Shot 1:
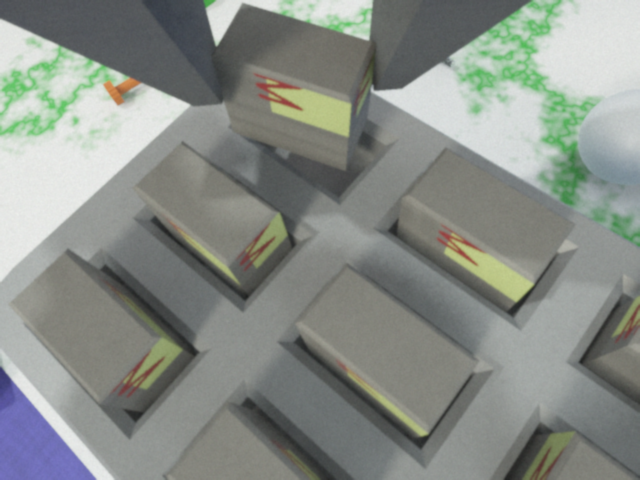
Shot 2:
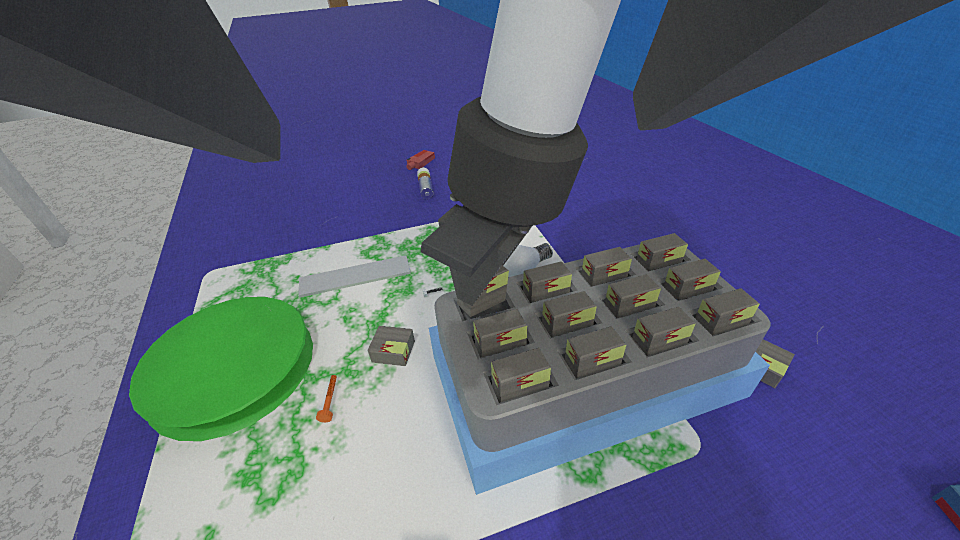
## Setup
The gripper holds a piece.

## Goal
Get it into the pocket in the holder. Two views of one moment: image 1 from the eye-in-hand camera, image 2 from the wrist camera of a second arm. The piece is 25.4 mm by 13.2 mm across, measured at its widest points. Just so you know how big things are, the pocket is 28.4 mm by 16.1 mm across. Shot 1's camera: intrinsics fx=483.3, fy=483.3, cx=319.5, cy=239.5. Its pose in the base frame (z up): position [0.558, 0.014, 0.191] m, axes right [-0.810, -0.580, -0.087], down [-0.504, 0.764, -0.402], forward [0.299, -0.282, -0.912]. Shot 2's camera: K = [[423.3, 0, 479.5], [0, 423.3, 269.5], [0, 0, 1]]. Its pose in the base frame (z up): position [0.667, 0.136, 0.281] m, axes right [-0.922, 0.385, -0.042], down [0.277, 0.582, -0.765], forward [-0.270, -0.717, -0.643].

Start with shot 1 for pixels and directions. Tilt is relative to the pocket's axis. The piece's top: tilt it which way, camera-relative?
Away from the camera.
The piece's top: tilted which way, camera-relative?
Toward the camera.
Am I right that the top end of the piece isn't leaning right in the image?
No
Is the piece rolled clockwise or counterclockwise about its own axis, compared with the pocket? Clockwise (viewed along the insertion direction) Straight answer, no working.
Counterclockwise
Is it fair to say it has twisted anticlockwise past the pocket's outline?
Yes
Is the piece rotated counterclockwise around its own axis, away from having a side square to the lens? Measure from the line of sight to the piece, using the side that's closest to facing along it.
No
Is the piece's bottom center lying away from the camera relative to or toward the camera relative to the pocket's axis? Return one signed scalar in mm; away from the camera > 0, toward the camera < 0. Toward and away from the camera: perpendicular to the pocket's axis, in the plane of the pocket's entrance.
0.6
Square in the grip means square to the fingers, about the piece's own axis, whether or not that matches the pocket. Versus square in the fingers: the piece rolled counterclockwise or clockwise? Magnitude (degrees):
Clockwise, 27°
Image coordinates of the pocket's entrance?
(311, 132)
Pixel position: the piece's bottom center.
(300, 128)
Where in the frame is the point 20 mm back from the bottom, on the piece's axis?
(295, 64)
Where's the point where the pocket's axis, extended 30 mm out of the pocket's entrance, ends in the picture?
(292, 19)
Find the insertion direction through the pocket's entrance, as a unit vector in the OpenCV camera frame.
[0.09, 0.40, 0.91]
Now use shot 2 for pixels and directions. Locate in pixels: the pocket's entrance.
(483, 302)
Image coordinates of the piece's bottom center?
(481, 303)
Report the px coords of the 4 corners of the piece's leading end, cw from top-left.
(459, 305), (491, 290), (503, 301), (470, 316)
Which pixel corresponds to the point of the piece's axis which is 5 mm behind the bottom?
(481, 296)
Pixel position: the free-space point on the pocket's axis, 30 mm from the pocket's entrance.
(481, 263)
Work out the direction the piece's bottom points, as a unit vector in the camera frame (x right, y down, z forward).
[-0.05, 0.78, 0.62]
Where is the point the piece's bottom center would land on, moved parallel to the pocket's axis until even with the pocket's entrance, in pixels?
(481, 304)
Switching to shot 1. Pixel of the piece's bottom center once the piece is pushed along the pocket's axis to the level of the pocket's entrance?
(301, 132)
